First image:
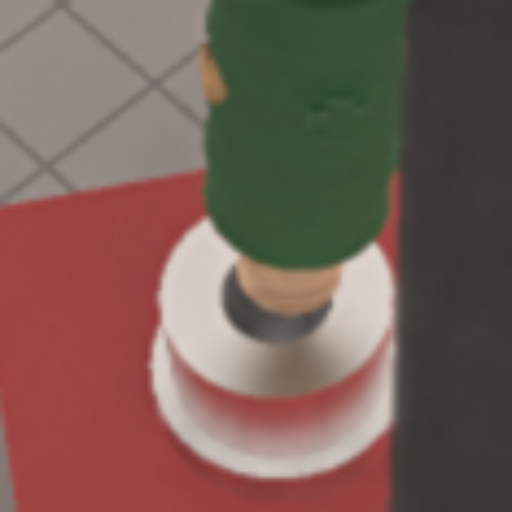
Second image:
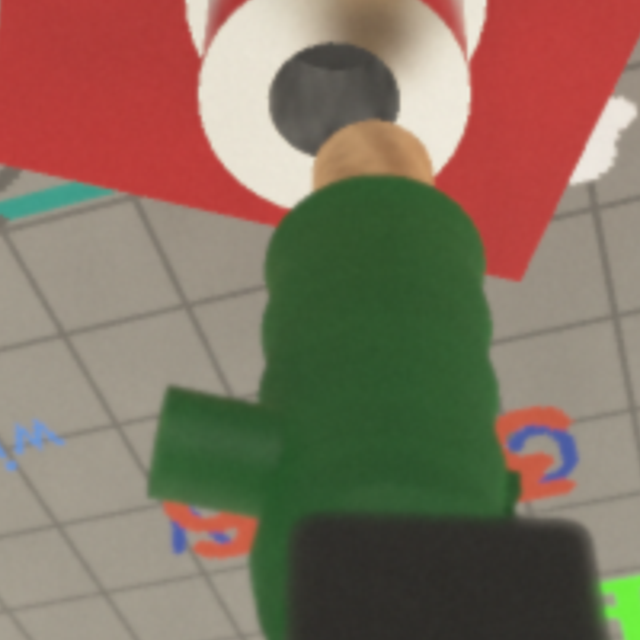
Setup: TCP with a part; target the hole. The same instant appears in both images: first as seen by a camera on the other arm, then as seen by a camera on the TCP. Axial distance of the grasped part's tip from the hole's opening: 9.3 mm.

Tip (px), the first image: (289, 271)
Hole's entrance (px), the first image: (276, 294)
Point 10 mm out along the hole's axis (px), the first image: (273, 242)
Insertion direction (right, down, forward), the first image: [-0.04, 0.49, 0.87]
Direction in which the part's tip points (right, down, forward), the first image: [-0.11, 0.51, 0.85]
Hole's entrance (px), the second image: (334, 103)
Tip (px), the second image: (372, 173)
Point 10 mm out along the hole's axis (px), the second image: (332, 179)
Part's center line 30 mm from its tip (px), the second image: (378, 424)
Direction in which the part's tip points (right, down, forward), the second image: [0.02, -0.78, 0.63]
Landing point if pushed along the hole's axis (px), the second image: (371, 103)
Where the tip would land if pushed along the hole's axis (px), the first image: (291, 319)
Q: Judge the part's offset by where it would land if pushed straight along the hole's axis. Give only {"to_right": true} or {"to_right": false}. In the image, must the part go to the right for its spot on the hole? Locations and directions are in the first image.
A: {"to_right": false}
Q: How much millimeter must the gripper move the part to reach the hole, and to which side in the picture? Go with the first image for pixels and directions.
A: 1.3 mm to the left
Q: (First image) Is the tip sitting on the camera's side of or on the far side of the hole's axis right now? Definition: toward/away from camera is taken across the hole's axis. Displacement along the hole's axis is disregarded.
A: Camera's side
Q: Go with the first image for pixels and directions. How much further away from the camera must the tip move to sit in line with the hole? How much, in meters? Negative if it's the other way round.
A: +0.0029
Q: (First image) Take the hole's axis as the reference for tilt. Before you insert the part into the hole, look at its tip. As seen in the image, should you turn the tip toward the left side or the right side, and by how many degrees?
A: The right side, 4 degrees
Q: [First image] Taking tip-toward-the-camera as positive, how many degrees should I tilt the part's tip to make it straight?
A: -2 degrees
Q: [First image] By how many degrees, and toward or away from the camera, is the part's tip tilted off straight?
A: 2 degrees, toward the camera.
